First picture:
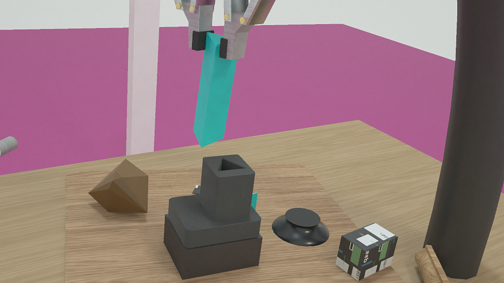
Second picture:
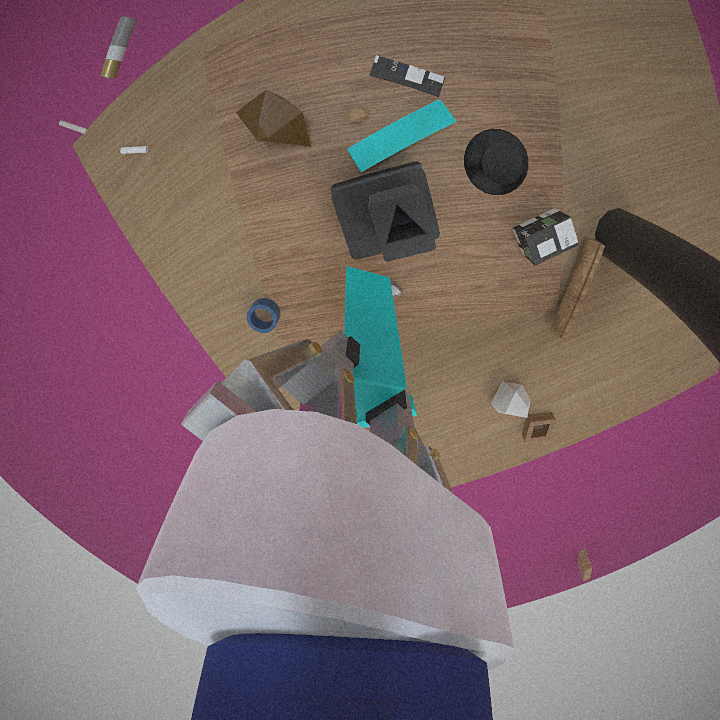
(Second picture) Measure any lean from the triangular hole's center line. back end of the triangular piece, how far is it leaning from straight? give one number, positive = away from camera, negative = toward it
+8°

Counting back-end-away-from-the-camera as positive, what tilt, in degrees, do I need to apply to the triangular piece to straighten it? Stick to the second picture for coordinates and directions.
-8 degrees

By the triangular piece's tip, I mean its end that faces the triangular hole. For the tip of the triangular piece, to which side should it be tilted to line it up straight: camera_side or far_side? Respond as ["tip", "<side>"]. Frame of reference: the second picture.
["tip", "far_side"]

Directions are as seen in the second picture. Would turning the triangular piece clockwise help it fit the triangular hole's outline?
Yes.

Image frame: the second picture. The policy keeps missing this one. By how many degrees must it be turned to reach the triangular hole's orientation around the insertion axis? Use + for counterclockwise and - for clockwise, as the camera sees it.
-26°

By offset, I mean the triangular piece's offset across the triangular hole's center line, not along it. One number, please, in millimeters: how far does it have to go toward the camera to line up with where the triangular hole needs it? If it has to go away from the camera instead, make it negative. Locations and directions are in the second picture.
+22.2 mm

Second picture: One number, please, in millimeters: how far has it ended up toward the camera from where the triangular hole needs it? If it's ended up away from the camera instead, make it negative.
-22.2 mm

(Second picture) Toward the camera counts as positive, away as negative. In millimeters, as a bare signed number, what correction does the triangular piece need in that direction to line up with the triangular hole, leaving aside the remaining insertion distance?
22.2

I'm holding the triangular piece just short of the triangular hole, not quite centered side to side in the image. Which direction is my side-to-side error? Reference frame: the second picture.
Leftward.

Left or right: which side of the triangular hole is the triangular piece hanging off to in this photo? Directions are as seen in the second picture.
left

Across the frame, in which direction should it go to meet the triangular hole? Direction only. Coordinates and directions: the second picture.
right
